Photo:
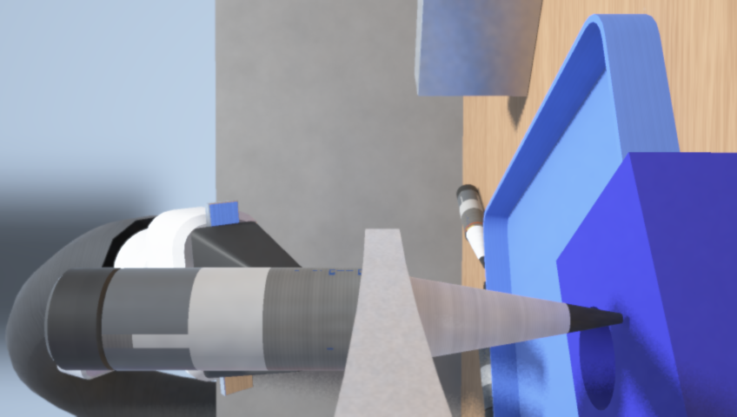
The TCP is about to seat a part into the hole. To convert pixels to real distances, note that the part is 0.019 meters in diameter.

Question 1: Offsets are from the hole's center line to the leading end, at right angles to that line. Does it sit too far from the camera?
No.
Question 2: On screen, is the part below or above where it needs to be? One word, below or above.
above
